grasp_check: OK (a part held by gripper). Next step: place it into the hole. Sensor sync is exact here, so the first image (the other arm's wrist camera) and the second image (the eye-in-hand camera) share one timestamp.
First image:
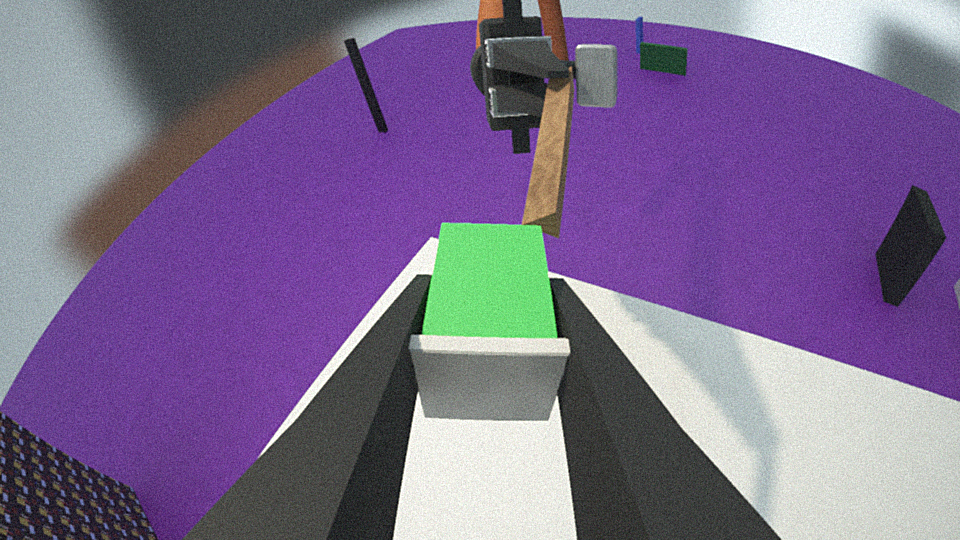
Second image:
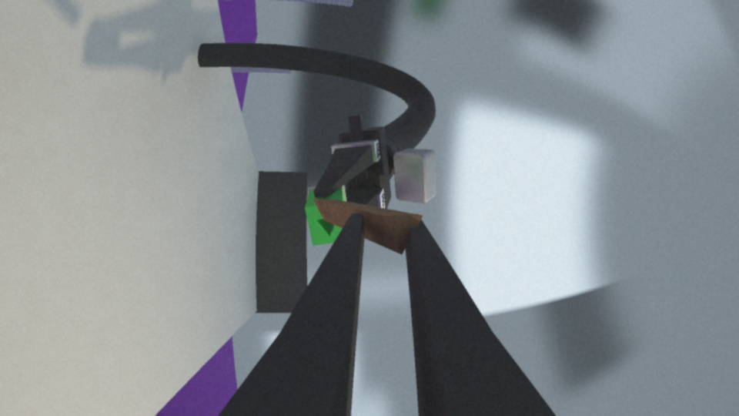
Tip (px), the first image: [545, 225]
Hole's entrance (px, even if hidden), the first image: [490, 258]
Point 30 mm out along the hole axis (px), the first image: [491, 197]
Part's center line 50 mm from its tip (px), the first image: [560, 117]
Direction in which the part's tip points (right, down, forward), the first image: [-0.20, 0.85, -0.49]
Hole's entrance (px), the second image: [327, 224]
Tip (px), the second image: [324, 206]
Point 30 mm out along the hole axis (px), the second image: [326, 248]
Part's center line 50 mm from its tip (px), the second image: [361, 217]
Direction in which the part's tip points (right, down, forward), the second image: [-0.42, -0.08, 0.91]
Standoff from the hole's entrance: 13.9 mm
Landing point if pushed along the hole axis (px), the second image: [324, 198]
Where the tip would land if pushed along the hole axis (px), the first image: [550, 257]
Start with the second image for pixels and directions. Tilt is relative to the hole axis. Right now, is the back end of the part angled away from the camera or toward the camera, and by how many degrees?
Toward the camera, 15 degrees
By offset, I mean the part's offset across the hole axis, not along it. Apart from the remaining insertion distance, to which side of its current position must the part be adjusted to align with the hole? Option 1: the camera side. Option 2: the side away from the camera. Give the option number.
2
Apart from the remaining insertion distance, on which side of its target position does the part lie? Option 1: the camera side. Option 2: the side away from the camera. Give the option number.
1
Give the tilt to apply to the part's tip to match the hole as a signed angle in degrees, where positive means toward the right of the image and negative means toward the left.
+16°
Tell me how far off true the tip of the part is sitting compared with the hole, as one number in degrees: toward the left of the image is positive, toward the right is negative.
16°
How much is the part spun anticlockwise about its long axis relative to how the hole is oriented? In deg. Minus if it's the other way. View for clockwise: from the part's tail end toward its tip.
-12
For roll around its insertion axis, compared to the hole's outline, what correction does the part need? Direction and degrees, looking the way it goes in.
Counterclockwise 12°
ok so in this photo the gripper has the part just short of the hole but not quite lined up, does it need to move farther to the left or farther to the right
farther to the right
